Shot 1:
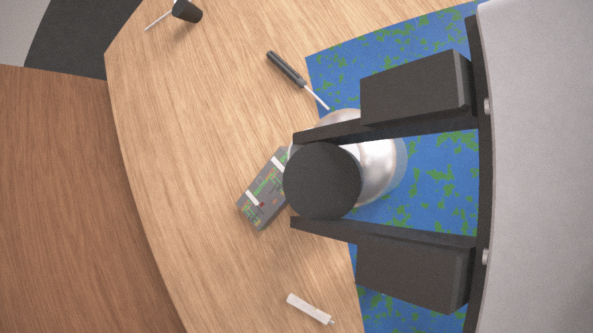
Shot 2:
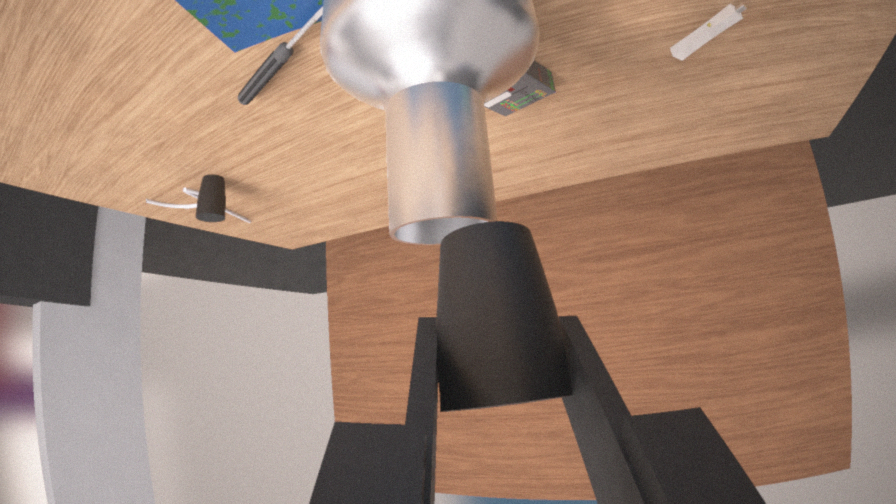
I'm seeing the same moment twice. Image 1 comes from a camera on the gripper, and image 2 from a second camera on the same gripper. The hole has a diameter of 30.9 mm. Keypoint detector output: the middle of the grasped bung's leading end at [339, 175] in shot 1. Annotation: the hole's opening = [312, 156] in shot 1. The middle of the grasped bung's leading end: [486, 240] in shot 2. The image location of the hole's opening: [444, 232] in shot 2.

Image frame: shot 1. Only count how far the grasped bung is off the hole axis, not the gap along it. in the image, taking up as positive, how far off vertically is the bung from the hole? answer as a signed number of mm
-11.3 mm

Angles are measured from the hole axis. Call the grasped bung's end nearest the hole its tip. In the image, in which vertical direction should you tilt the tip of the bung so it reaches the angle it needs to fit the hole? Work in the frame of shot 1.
Down

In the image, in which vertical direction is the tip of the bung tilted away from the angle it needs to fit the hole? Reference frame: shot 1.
Up

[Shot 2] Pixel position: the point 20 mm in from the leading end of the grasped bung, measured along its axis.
[495, 314]

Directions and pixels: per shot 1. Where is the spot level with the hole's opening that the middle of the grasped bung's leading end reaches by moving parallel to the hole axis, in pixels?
[344, 175]

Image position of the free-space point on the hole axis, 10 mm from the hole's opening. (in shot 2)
[446, 263]

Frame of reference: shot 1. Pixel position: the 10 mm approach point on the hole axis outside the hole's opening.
[305, 156]

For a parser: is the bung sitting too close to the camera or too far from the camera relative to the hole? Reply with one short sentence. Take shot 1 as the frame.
It is too close to the camera.

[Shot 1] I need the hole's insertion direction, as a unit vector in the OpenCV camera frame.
[0.46, -0.01, 0.89]

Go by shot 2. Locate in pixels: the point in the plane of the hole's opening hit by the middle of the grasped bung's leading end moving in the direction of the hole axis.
[483, 211]

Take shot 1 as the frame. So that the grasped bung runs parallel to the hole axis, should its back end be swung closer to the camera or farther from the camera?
farther

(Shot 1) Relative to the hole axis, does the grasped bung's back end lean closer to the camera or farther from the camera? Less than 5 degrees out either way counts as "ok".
closer

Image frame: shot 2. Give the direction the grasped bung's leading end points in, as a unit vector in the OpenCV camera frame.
[-0.10, -0.93, 0.36]

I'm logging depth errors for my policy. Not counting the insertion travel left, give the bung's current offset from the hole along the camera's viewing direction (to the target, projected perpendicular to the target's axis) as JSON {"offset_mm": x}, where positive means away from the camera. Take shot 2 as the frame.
{"offset_mm": -18.7}
